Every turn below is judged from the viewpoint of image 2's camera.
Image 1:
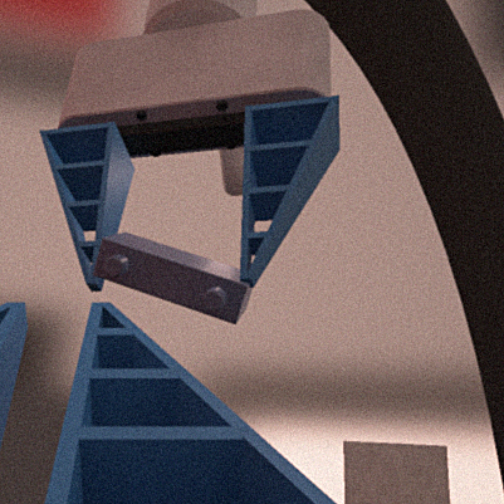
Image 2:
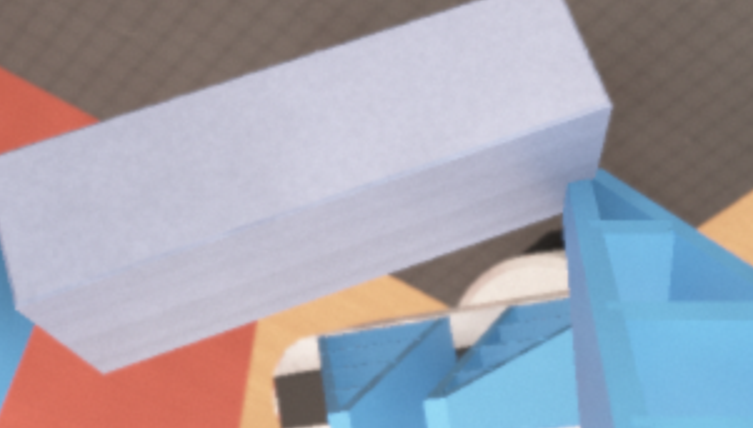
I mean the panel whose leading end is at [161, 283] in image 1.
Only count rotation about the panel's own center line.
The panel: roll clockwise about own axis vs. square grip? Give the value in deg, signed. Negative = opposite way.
-20.3
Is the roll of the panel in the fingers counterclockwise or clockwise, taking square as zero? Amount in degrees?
Counterclockwise, 20.3°
